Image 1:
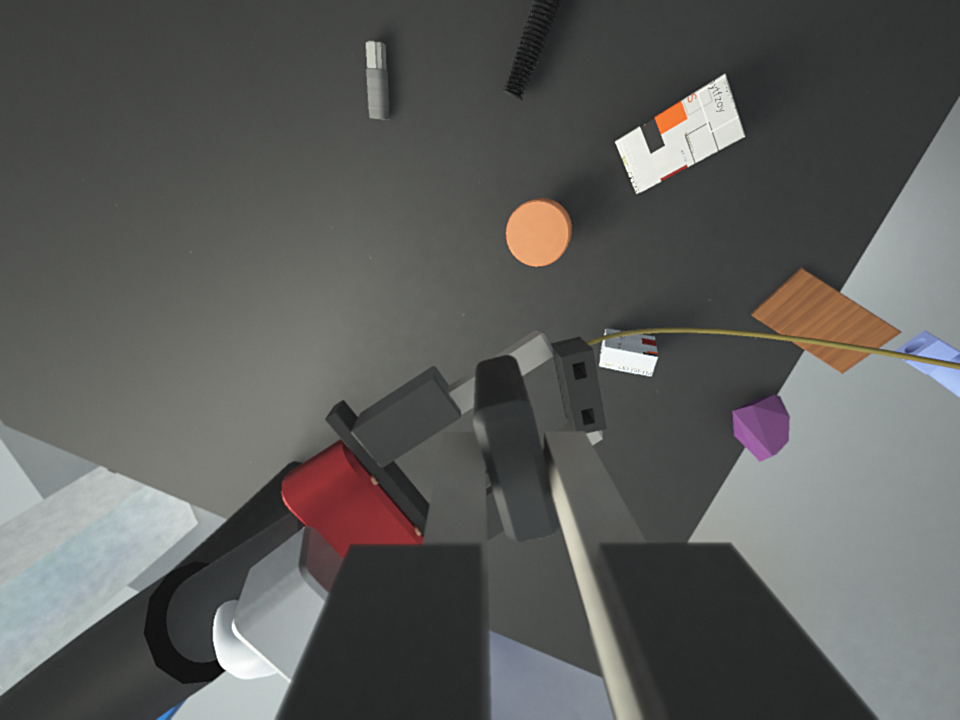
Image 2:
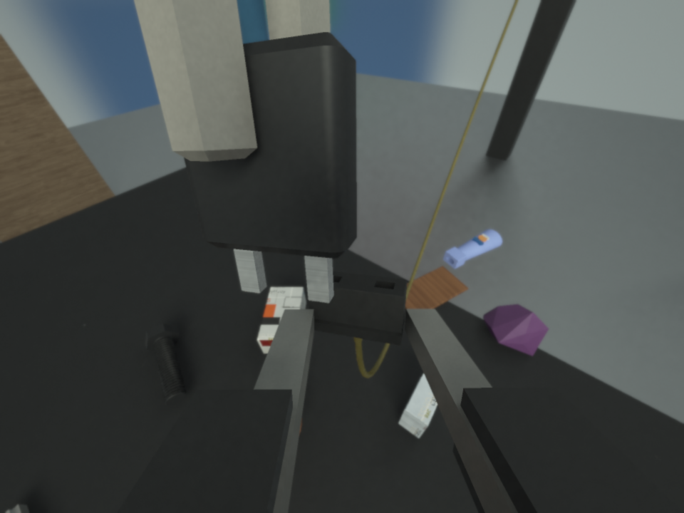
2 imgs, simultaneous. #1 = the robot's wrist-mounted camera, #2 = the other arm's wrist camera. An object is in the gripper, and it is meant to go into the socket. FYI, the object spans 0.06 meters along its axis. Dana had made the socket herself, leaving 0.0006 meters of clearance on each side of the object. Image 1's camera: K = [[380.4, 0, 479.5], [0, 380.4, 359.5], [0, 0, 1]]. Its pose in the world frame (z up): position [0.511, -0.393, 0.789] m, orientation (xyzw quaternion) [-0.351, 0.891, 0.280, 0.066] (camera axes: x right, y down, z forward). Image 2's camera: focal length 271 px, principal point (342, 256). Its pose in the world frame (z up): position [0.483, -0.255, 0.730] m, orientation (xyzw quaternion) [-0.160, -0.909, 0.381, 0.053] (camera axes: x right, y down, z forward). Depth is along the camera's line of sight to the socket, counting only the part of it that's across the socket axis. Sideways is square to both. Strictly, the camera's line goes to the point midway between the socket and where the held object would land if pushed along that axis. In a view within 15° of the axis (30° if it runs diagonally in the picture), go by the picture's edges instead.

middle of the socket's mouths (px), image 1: (584, 394)
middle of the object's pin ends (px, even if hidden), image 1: (504, 392)
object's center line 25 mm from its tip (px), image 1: (509, 420)
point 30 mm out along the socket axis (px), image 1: (606, 426)
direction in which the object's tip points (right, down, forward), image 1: [0.00, -0.29, 0.96]
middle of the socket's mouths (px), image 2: (357, 281)
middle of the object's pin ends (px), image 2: (286, 294)
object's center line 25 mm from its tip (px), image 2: (276, 212)
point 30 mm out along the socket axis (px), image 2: (357, 208)
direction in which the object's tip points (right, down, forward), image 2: [0.03, 0.92, 0.40]
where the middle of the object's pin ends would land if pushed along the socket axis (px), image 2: (290, 324)
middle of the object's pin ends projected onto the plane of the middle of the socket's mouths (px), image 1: (503, 382)
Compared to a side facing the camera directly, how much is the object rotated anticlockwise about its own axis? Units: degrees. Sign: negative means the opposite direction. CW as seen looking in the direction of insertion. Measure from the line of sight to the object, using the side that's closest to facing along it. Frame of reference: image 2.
-31
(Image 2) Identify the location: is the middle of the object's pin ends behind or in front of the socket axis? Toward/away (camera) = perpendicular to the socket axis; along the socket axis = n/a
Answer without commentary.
in front
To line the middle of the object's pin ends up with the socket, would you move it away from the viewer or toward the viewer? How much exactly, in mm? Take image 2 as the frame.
away, 25 mm
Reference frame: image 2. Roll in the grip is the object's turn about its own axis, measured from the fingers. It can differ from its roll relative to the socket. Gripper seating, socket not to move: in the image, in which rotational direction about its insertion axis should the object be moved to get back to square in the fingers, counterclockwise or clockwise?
Clockwise
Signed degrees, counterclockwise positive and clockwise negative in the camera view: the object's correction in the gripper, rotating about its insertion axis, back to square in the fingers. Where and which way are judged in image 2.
-14°
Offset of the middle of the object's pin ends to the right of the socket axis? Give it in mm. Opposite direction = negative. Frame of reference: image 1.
-30
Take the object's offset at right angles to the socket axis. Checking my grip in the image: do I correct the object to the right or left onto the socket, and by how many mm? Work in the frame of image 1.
Right, 30 mm
